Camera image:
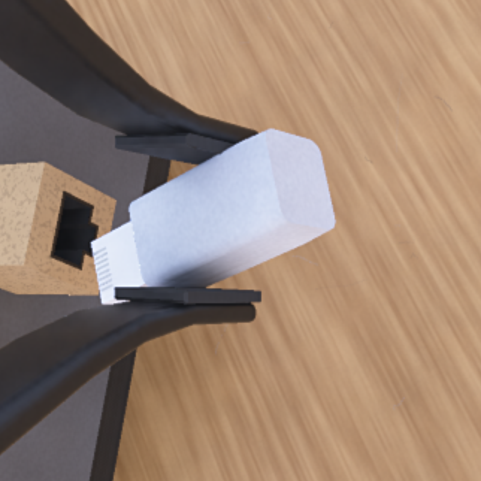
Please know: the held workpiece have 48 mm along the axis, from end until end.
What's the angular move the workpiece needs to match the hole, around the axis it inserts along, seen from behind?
12 degrees clockwise

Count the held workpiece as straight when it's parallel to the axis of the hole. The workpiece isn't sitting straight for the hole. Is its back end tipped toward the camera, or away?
Toward

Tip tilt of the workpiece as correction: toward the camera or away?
As correction, the tip should be tilted 7° toward the camera.

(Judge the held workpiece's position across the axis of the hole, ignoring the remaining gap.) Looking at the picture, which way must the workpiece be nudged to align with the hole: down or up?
Up

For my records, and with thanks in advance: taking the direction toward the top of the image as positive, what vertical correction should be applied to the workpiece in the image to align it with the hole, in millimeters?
+8.2 mm

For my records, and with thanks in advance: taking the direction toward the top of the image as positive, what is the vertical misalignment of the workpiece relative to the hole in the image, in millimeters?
-8.2 mm

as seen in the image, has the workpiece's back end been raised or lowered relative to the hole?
it's been raised.

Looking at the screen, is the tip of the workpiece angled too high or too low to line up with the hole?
Too low

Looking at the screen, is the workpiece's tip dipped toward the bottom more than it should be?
Yes

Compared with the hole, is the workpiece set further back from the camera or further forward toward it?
Further forward
